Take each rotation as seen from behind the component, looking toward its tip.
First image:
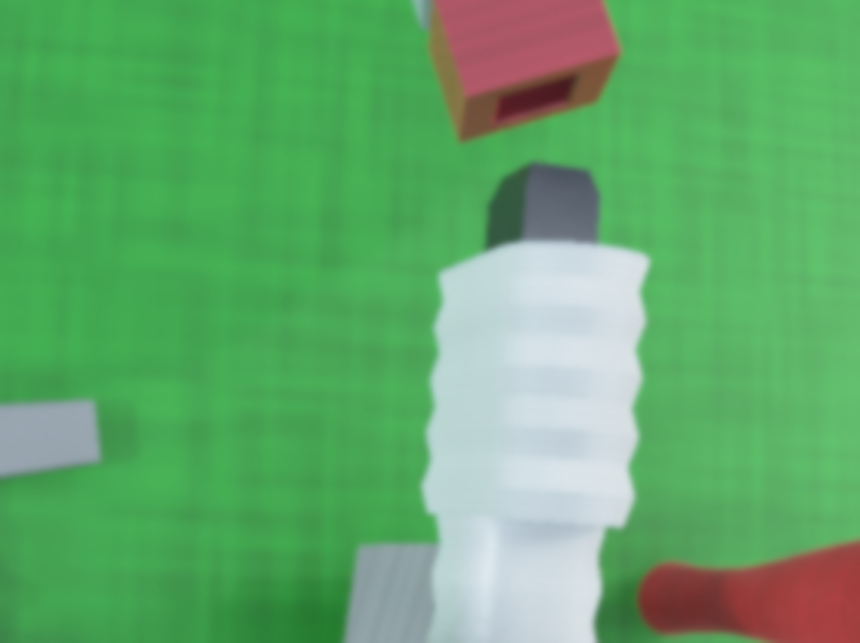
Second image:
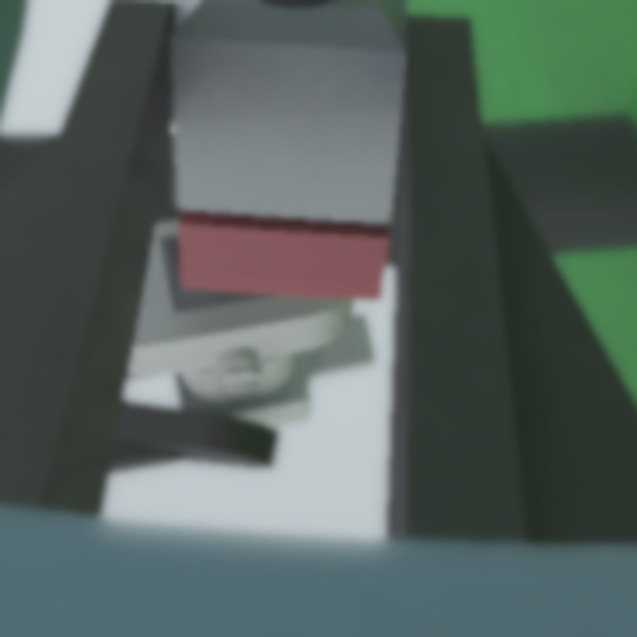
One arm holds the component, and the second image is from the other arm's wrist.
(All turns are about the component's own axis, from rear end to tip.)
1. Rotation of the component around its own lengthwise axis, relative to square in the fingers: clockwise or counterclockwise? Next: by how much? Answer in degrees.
22° clockwise
